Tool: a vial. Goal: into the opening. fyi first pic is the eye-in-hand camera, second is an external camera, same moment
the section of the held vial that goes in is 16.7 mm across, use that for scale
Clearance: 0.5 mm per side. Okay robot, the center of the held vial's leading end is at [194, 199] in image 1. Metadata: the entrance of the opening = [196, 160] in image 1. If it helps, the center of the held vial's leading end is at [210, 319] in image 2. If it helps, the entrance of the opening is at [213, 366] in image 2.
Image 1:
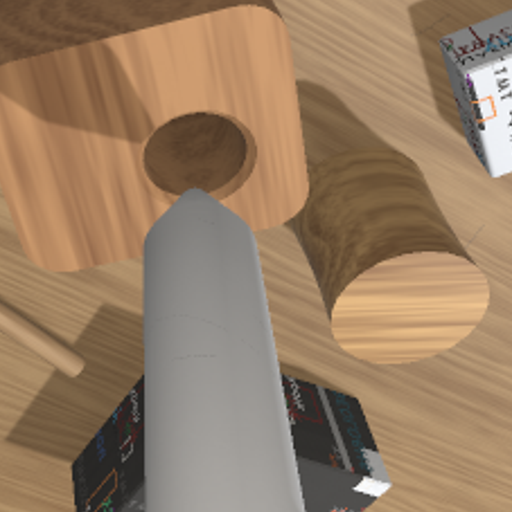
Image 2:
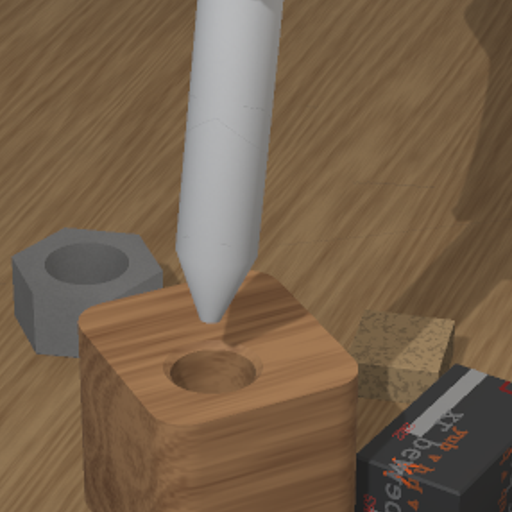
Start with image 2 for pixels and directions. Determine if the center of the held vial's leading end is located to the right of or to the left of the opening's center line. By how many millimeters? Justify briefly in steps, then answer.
Tip at [210, 319], opening at [213, 366]
Gap along the axis ≈ 10.2 mm
Pushed straight in, it lands at [210, 361]
Its miss has a component of 2.6 px to the left
Scale that way ≈ 4.85 px/mm
Offset = 2.6 / 4.85 = 0.5 mm
Final answer: 0.5 mm left

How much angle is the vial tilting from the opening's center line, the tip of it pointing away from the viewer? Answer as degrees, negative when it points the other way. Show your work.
If it were straight, the vial would be seen about 58° from end-on
It's seen about 68° from end-on
Its back end leans 68 - 58 = 10° away from the viewer, so its tip points toward the viewer
Final answer: -10

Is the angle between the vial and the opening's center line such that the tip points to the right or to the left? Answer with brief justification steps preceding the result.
Tip at [210, 319]
50 mm back along its center line: [232, 86]
If it were straight, that would be at [208, 101]
The difference has a component of 24.3 px to the right
At about 5.11 px/mm, that's 24.3 / 5.11 = 4.8 mm
Its back end leans asin(4.8 / 50) = 6° that way, so its tip points to the left
Final answer: Left

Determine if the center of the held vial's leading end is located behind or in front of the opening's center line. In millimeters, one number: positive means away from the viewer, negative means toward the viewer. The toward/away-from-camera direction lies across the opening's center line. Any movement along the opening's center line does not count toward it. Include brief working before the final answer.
Image 2: tip at [210, 319], opening at [213, 366]
Image 1: tip at [194, 199], opening at [196, 160]
Let g be the gap along the axis, d the offset away from image 2's camera, and s the offset to the right in image 2
s ≈ -0.5 mm
In image 2 it looks 9.7 mm out along the axis: 0.84 g + 0.54 d = 9.7
In image 1 it looks -2.0 mm across the axis (right is positive): -0.88 d + 0.48 s = -2.0
Solving: g = 10.3 mm, d = 2.0 mm
Final answer: 2.0
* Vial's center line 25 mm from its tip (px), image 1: [203, 291]
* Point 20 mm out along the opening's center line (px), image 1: [219, 237]
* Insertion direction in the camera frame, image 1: [-0.03, -0.58, 0.81]
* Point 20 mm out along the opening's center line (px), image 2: [212, 283]
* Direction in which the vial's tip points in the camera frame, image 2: [-0.12, 0.92, 0.38]
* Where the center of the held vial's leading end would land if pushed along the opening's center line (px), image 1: [183, 161]
